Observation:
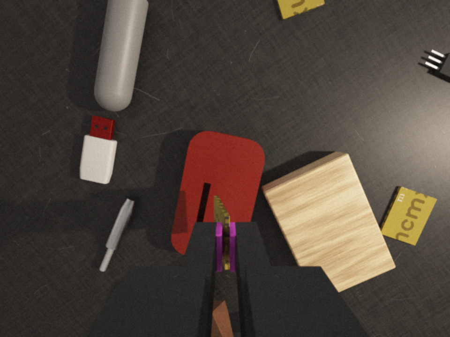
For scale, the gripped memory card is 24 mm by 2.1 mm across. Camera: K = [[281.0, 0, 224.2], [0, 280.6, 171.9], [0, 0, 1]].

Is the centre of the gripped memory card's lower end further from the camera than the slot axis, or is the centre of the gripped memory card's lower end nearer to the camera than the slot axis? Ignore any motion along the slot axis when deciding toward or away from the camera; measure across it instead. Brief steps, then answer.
Leading end at [216, 217], slot at [203, 204]
Gap along the axis ≈ 13.9 mm
Pushed straight in, it lands at [216, 209]
Its miss has a component of 2.3 px further from the camera
Scale that way ≈ 1.68 px/mm
Offset = 2.3 / 1.68 = 1.4 mm
So: Further
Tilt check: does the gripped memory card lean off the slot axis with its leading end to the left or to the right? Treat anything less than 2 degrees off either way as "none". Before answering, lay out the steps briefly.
Leading end at [216, 217]
30 mm back along its center line: [226, 241]
If it were straight, that would be at [213, 239]
The difference has a component of 12.8 px to the right
At about 2.37 px/mm, that's 12.8 / 2.37 = 5.4 mm
Its rear end leans asin(5.4 / 30) = 10° that way, so its leading end points to the left
So: Left
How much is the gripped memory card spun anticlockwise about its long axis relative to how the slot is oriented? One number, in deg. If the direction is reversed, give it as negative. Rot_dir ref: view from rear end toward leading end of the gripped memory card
12
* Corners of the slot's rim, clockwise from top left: [204, 182], [211, 183], [202, 226], [195, 225]
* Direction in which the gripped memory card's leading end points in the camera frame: [-0.18, -0.18, 0.97]
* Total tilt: 10 degrees
